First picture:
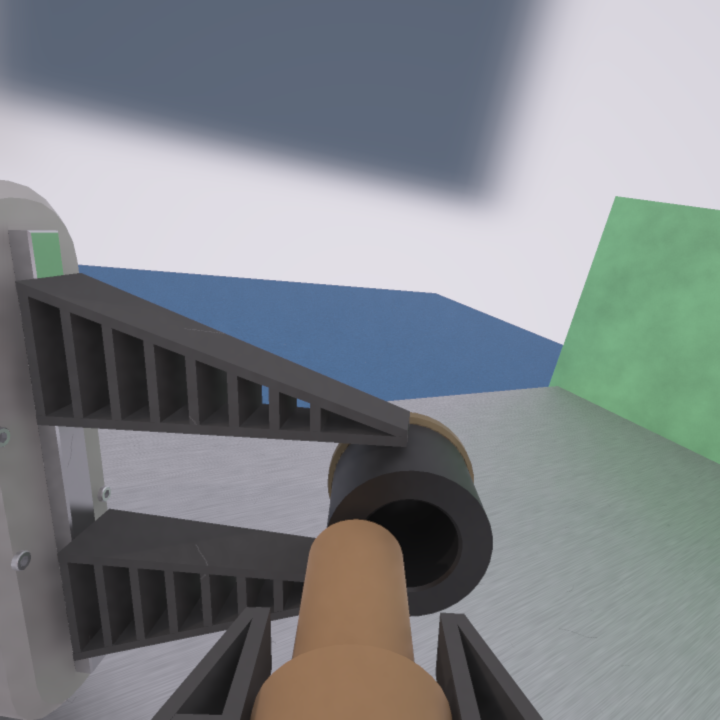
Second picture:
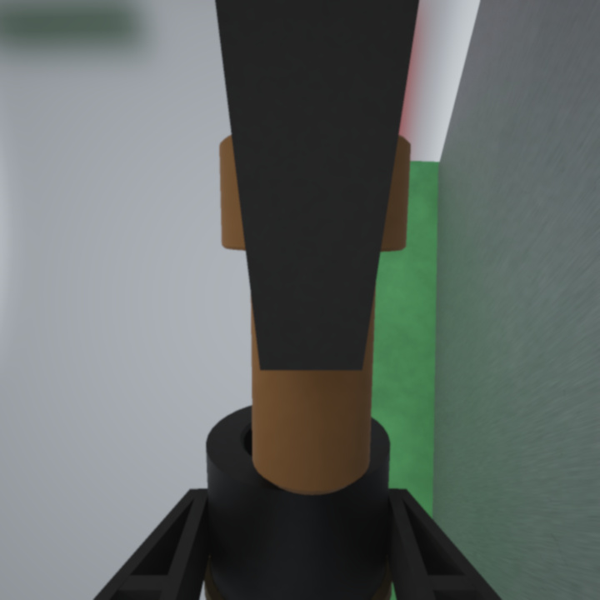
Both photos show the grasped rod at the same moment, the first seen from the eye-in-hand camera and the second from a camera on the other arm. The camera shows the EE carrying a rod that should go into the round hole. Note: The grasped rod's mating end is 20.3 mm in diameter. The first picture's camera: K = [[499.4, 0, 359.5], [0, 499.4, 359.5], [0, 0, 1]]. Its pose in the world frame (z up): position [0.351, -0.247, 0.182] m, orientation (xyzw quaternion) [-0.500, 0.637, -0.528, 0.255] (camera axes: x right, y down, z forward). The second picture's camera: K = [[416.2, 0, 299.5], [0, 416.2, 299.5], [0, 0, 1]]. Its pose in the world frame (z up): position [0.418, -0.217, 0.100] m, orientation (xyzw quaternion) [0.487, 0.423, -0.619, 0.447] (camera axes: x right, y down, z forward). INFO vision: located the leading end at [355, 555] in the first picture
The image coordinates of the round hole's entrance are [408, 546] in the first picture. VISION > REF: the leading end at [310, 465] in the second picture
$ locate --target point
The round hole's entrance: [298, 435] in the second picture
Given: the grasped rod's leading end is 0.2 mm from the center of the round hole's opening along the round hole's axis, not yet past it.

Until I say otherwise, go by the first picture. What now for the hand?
Move the rod 12 mm to the right and 1 mm toward the viewer. Then push it straight in.
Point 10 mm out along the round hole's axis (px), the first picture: [412, 578]
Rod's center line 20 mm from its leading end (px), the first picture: [354, 625]
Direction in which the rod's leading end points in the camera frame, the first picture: [0.01, -0.26, 0.96]
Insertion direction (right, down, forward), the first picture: [0.01, -0.26, 0.97]
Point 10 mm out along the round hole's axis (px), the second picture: [298, 388]
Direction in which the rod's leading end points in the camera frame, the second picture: [-0.01, 0.99, 0.16]
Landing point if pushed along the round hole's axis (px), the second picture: [310, 467]
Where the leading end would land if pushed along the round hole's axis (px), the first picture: [355, 554]
